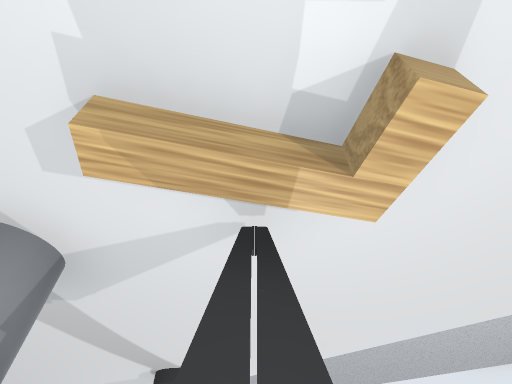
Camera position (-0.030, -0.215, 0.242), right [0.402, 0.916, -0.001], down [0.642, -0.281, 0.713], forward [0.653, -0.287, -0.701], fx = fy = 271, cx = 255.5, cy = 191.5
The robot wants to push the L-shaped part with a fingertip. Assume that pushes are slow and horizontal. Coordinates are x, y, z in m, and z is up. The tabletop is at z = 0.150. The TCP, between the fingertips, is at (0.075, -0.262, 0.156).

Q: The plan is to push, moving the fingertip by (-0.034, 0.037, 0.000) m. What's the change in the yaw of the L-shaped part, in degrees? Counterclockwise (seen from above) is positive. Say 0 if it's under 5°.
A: 14

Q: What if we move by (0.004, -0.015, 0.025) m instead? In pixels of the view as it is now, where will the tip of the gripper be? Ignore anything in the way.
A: (229, 283)

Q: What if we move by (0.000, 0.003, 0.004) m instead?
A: (259, 233)

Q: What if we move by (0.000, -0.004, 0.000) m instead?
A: (247, 231)

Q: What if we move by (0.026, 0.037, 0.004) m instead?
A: (337, 244)

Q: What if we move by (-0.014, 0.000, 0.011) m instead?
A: (241, 231)
